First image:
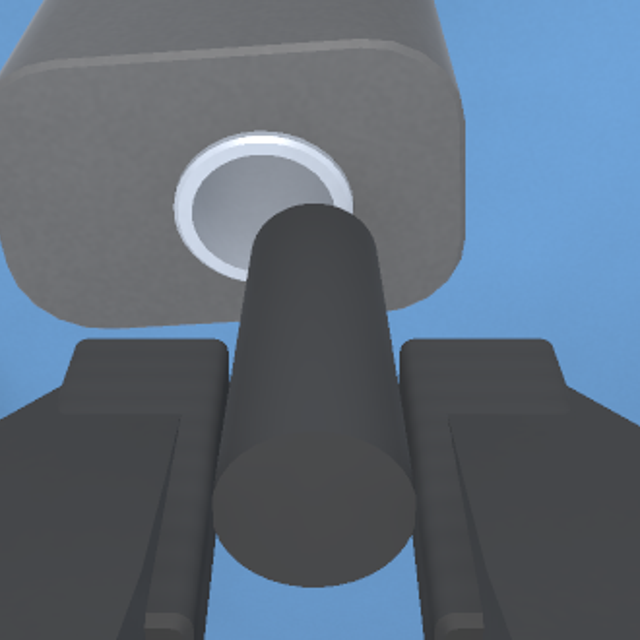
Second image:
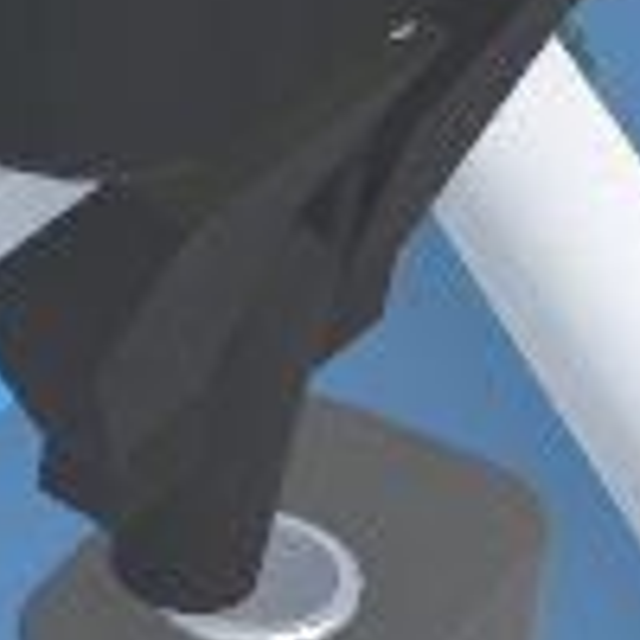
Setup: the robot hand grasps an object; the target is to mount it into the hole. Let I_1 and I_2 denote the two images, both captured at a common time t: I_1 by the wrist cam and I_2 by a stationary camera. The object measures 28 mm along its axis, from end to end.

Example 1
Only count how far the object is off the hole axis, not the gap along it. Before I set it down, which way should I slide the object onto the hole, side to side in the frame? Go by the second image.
Right
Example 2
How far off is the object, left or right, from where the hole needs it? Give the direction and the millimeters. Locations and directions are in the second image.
5.1 mm left
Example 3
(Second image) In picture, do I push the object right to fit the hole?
Yes
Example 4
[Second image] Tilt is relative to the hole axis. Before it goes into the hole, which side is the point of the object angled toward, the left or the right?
It's angled toward the left.
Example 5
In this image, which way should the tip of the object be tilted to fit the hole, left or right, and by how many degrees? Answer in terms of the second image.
Right, 5 degrees
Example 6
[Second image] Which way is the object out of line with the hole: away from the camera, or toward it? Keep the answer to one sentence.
It is out of line toward the camera.
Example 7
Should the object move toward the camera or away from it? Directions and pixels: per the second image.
away
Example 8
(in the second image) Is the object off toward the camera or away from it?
toward
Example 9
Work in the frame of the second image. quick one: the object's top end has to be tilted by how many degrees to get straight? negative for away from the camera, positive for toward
-3°
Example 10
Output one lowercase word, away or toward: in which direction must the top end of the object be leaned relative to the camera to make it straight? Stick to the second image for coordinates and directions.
away
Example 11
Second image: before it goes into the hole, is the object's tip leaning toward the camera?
no
